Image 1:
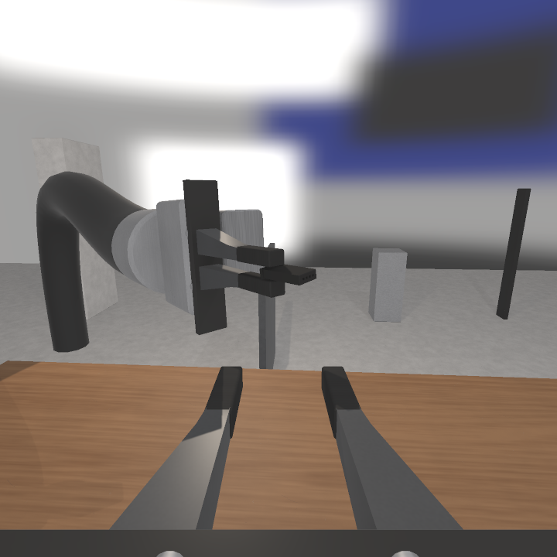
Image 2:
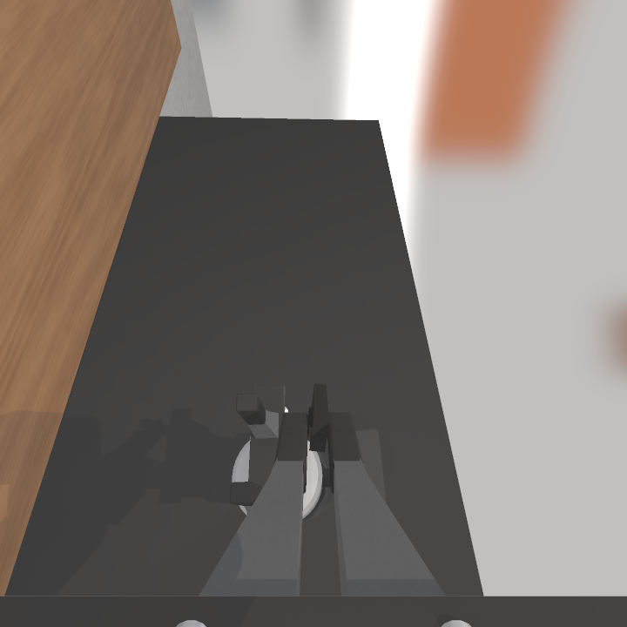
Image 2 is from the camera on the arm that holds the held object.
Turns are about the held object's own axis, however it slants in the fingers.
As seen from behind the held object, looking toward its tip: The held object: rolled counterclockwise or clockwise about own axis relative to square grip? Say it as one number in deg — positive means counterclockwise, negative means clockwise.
-7
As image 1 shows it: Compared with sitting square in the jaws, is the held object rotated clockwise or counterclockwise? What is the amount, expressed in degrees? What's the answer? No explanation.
7° counterclockwise
